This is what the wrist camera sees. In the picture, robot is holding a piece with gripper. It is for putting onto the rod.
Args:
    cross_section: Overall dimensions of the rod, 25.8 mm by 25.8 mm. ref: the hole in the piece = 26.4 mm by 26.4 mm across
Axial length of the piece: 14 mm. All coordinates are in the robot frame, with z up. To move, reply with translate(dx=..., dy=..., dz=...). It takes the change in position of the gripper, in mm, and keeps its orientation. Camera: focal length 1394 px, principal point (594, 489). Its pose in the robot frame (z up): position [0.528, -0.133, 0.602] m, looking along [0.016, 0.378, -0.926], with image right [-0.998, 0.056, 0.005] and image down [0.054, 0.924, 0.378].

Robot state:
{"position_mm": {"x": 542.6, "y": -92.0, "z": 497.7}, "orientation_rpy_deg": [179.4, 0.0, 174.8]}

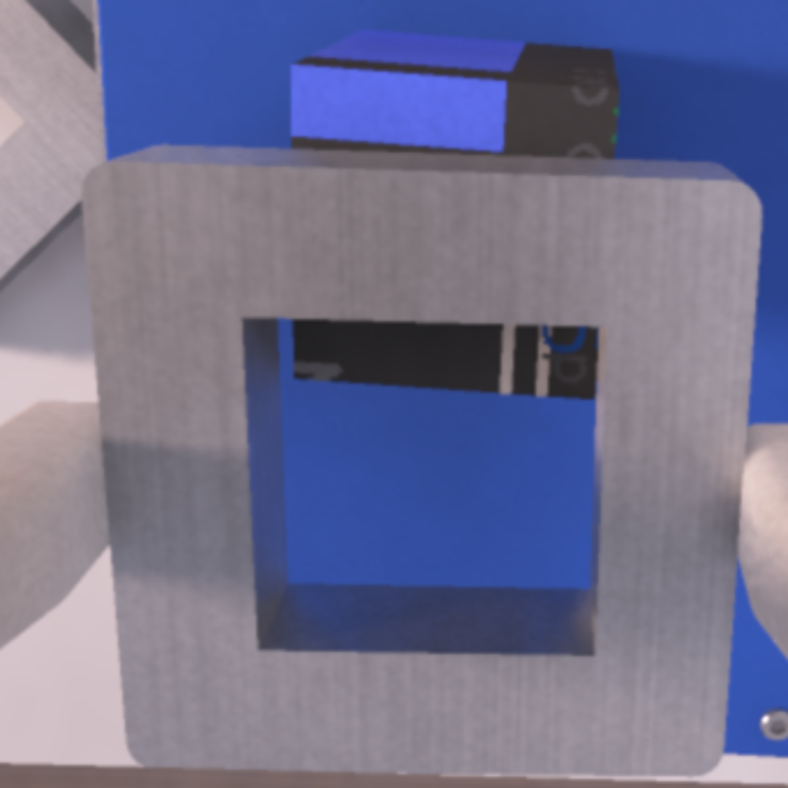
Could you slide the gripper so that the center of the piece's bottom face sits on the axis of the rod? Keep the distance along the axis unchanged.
translate(dx=-2.3, dy=-16.7, dz=0.0)
